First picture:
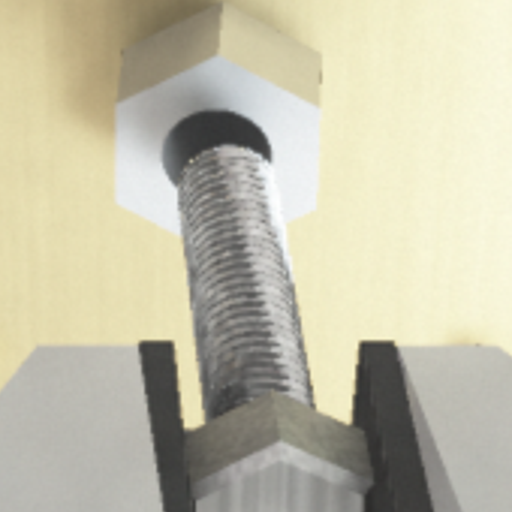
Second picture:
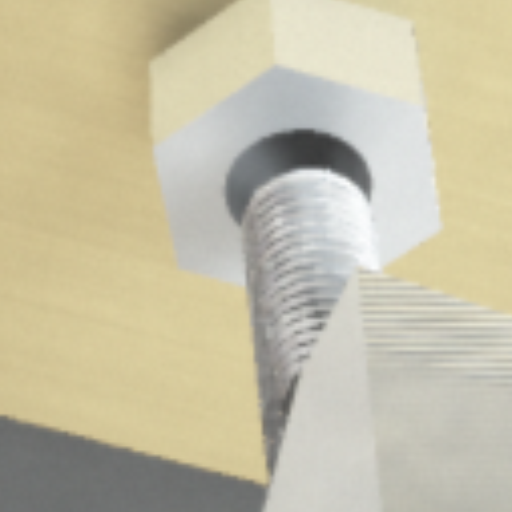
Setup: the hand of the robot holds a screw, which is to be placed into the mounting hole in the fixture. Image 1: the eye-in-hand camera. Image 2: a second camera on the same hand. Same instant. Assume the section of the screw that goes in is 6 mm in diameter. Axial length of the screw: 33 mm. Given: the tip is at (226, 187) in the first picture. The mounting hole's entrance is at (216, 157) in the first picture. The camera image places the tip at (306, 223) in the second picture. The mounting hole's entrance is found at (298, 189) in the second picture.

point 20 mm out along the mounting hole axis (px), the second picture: (322, 484)
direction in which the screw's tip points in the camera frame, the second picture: [0.00, -0.59, 0.81]

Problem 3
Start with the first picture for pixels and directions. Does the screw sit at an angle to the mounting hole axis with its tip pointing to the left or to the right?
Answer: left

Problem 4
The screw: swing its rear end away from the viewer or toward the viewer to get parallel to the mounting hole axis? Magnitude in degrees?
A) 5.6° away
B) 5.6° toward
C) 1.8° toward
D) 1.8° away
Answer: D

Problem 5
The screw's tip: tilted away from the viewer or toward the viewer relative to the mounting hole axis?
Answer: away

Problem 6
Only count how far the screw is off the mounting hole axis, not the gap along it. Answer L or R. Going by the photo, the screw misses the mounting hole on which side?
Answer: R

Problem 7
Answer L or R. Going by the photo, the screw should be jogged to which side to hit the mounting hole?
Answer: L
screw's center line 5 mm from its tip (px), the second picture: (314, 283)
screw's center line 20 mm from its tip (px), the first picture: (254, 380)
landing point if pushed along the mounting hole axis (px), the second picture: (302, 177)

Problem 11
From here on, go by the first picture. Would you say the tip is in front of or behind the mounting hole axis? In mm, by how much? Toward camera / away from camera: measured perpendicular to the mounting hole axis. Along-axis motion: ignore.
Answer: 0.1 mm in front
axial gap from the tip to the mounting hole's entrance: 3.4 mm
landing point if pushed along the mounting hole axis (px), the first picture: (228, 156)

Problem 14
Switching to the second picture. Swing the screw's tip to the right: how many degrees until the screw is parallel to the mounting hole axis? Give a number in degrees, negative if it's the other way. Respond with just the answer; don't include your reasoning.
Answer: 1.6
